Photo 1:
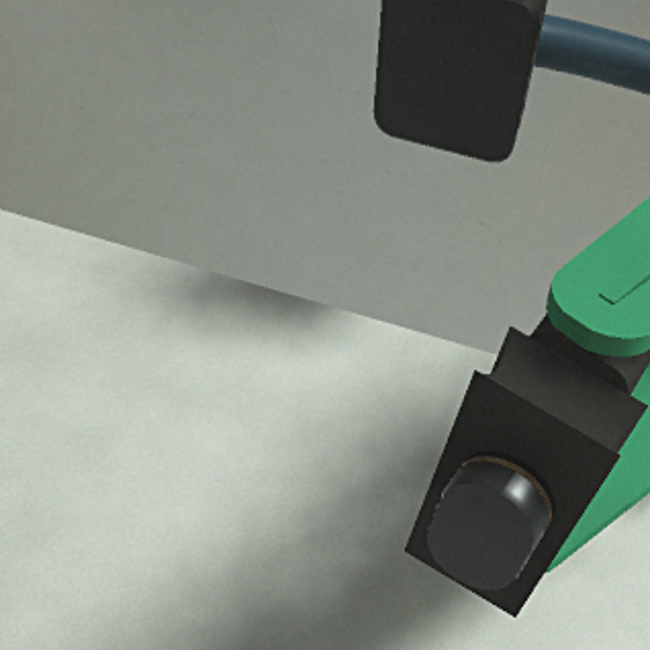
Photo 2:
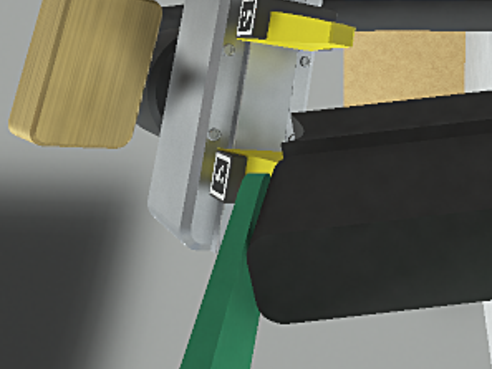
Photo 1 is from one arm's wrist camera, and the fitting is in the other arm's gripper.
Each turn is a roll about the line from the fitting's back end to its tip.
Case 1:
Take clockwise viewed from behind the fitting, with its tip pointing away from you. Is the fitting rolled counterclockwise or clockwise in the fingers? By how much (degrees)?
6 deg counterclockwise
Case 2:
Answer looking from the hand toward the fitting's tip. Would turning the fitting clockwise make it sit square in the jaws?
yes
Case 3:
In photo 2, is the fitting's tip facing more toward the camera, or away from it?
away
